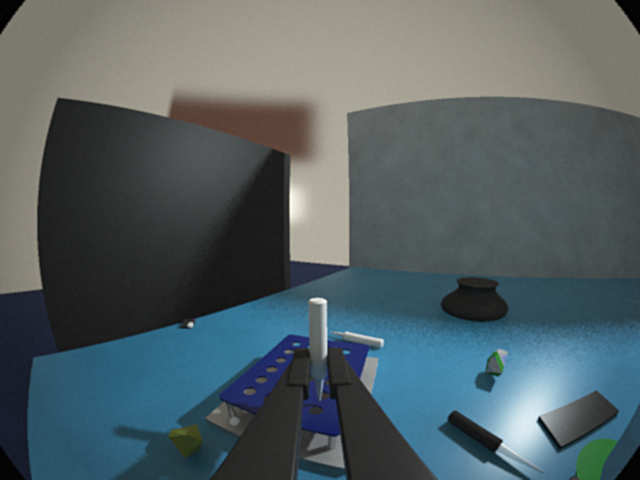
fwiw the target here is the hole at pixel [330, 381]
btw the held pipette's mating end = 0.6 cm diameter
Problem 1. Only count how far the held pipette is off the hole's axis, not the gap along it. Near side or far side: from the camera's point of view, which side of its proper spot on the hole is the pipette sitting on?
Near side

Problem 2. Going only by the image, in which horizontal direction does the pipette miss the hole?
Leftward

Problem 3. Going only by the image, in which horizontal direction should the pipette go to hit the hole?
Rightward

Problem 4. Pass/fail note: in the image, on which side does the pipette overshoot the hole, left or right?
Left

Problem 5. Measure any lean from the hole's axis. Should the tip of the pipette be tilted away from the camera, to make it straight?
Yes

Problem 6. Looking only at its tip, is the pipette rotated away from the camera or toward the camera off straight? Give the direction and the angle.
Toward the camera, 4.2°
